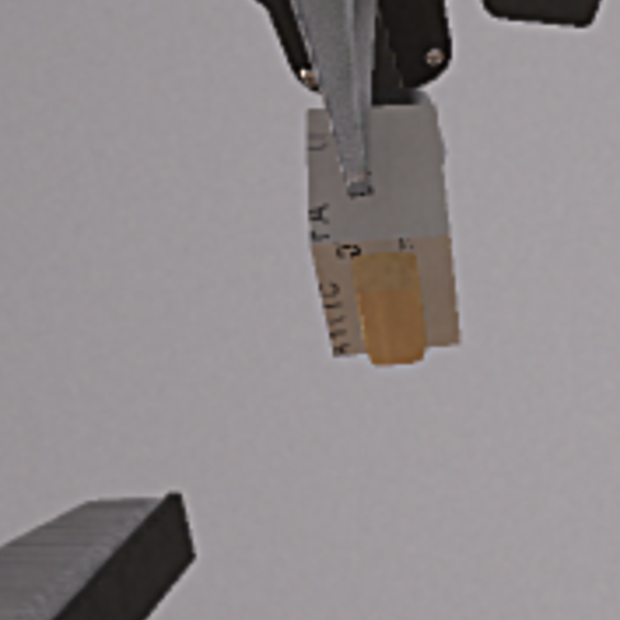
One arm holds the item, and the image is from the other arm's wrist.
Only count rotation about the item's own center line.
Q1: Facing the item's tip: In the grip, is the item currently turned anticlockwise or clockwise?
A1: clockwise

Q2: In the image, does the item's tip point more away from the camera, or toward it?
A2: toward
